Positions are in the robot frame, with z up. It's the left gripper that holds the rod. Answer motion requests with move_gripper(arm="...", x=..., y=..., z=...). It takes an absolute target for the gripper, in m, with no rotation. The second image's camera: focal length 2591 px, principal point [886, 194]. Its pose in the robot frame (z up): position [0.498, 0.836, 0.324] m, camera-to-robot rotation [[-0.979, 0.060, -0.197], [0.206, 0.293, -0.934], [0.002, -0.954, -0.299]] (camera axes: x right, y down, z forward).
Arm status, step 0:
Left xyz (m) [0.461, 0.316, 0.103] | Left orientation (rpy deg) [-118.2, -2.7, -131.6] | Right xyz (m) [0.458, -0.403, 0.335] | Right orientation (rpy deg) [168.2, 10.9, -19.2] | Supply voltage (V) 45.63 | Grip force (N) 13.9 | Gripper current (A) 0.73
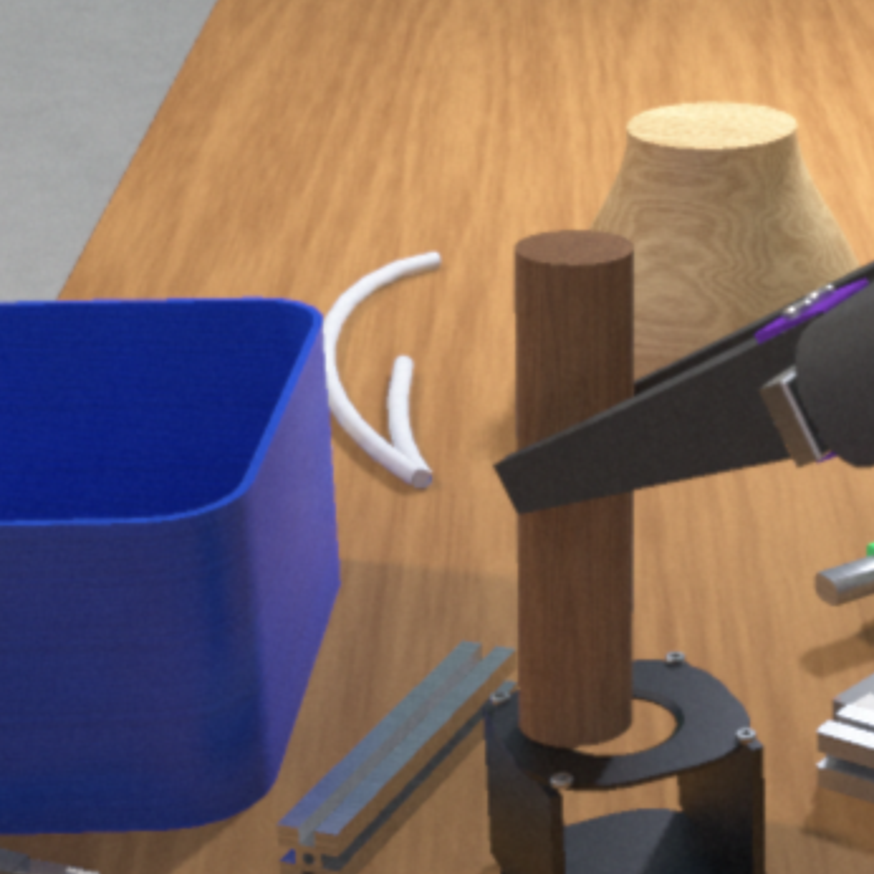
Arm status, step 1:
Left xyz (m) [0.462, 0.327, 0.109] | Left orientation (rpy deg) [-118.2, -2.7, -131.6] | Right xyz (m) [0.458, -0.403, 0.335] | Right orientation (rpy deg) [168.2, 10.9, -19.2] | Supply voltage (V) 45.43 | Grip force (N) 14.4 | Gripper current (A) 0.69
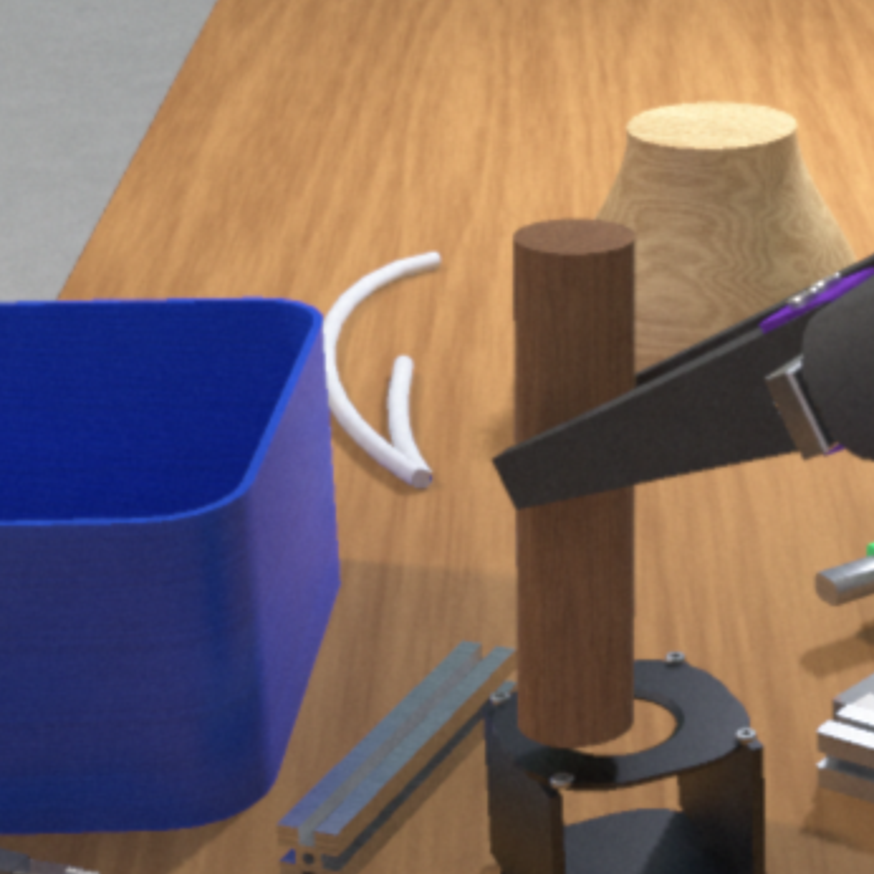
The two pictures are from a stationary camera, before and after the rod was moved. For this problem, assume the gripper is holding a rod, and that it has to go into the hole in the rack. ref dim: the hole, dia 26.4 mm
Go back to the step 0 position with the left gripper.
move_gripper(arm="left", x=0.461, y=0.316, z=0.103)
